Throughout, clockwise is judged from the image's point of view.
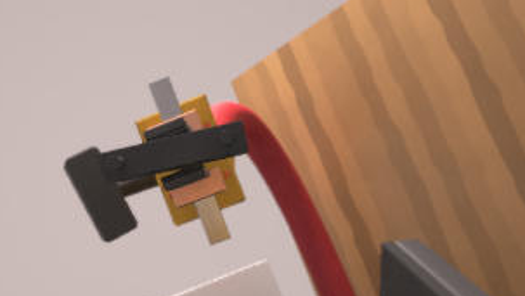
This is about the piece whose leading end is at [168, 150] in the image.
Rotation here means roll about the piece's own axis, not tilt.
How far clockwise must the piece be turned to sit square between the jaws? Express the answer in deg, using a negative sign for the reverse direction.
-8.6

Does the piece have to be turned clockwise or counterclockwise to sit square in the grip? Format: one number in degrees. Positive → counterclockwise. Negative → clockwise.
8.6
